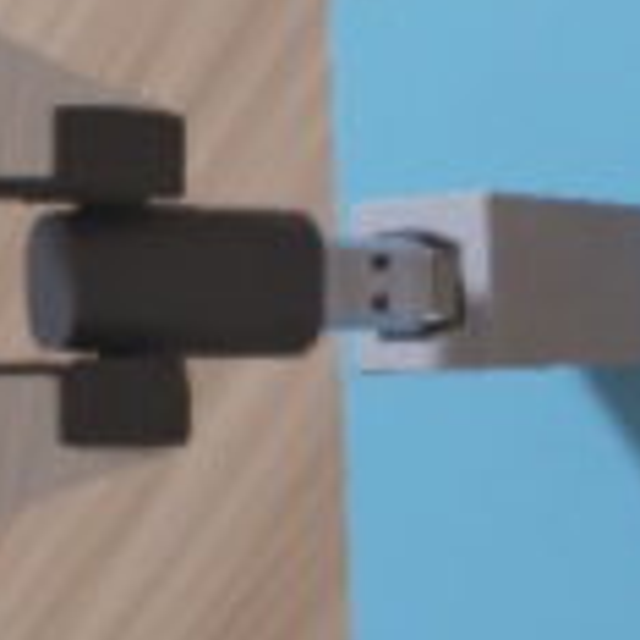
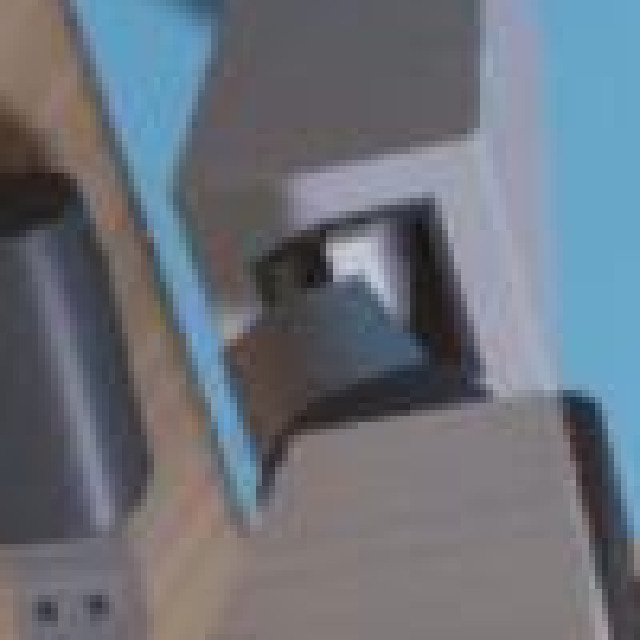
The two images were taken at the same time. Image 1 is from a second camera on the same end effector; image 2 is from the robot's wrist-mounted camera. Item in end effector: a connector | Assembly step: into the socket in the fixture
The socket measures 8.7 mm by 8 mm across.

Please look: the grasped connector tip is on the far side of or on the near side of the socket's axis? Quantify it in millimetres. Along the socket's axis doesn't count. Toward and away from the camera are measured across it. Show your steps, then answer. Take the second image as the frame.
The second image: leading end at (306, 371), socket at (365, 307)
The first image: leading end at (411, 285), socket at (419, 285)
Let g be the gap along the axis, d the offset away from the second image's camera, and s the offset to the right in the second image
s ≈ -2.4 mm
In the second image it looks 3.2 mm out along the axis: 0.51 g + 0.86 d + 0.02 s = 3.2
In the first image it looks 0.7 mm out along the axis: 0.55 g - 0.26 d + 0.79 s = 0.7
Solving: g = 5.1 mm, d = 0.8 mm
Final answer: far side, 0.8 mm
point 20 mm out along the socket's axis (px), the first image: (286, 282)
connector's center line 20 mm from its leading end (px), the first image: (212, 282)
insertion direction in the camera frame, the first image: [0.60, -0.03, 0.80]
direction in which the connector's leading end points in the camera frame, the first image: [0.85, -0.02, 0.52]
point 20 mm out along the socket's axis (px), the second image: (336, 568)
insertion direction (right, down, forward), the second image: [0.00, -0.34, 0.94]
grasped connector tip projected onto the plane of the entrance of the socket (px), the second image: (315, 315)
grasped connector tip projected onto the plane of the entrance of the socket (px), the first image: (442, 285)
